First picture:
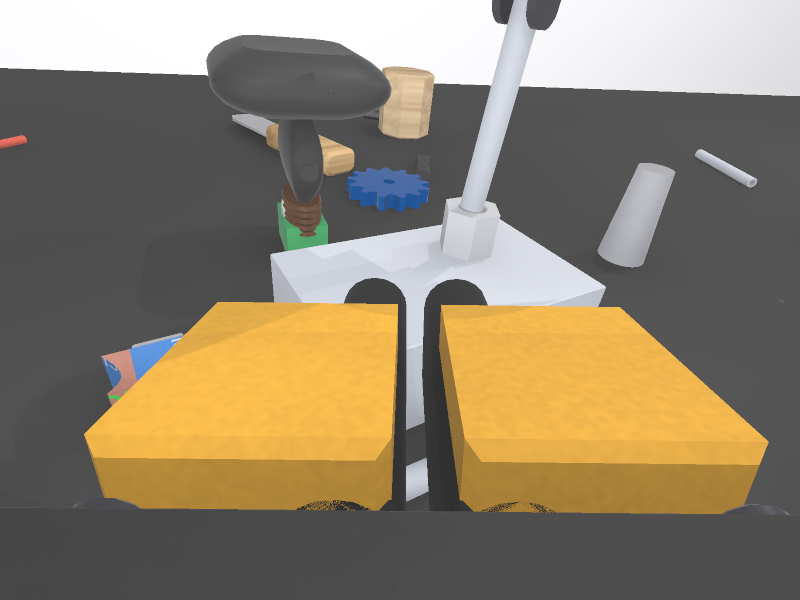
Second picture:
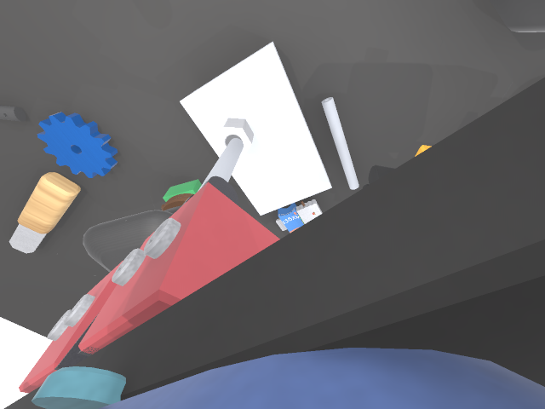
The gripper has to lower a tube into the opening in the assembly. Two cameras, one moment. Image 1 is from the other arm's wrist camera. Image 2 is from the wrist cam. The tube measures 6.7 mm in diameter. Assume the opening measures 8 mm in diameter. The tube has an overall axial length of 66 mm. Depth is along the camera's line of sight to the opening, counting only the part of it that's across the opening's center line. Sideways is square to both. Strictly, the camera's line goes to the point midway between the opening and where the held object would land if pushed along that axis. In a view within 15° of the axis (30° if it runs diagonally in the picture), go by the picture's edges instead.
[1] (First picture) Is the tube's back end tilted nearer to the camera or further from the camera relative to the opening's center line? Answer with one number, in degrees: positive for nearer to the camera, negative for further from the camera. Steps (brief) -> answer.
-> If it were straight, the tube would be seen about 68° from end-on
It's seen about 71° from end-on
Its back end leans 71 - 68 = 3° further from the camera, so its tip points nearer to the camera
Answer: -3

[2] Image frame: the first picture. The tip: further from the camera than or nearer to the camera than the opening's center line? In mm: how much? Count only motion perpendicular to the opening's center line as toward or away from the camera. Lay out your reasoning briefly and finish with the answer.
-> The first picture: tip at [471, 207], opening at [472, 207]
The second picture: tip at [236, 145], opening at [233, 143]
Let g be the gap along the axis, d the offset away from the first picture's camera, and s the offset to the right in the first picture
s ≈ -0.4 mm
In the first picture it looks -0.1 mm out along the axis: 0.93 g + 0.37 d = -0.1
In the second picture it looks 1.5 mm across the axis (right is positive): -0.98 d - 0.19 s = 1.5
Solving: g = 0.5 mm, d = -1.5 mm
Answer: 1.5 mm nearer

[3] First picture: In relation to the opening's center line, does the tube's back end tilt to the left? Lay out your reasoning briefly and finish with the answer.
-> Tip at [471, 207]
30 mm back along its center line: [502, 95]
If it were straight, that would be at [492, 94]
The difference has a component of 9.8 px to the right
At about 4.02 px/mm, that's 9.8 / 4.02 = 2.4 mm
Its back end leans asin(2.4 / 30) = 5° that way, so its tip points to the left
Answer: no
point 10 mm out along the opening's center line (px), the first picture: [479, 173]
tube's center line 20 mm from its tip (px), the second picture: [228, 160]
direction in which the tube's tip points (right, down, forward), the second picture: [0.03, -0.54, 0.84]
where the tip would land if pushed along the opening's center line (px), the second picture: [236, 144]
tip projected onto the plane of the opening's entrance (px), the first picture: [471, 208]
